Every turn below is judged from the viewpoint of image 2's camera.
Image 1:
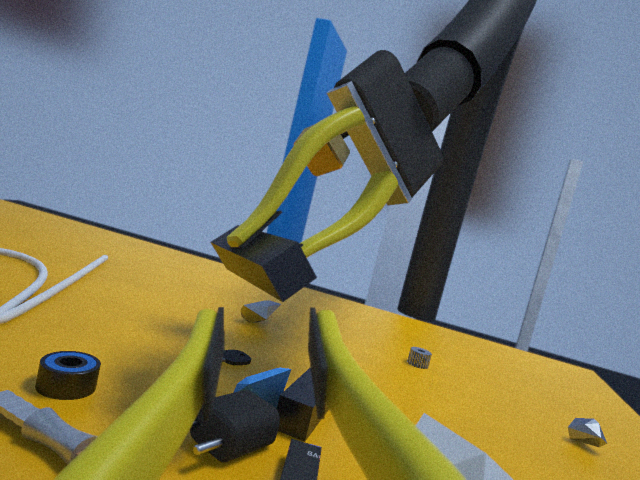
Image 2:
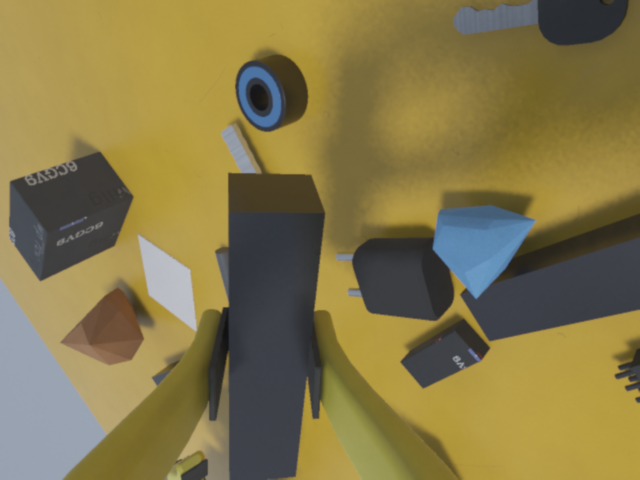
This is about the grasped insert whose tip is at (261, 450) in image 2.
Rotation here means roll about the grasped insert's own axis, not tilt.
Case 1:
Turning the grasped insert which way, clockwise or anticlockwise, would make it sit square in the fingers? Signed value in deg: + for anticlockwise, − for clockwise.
-5
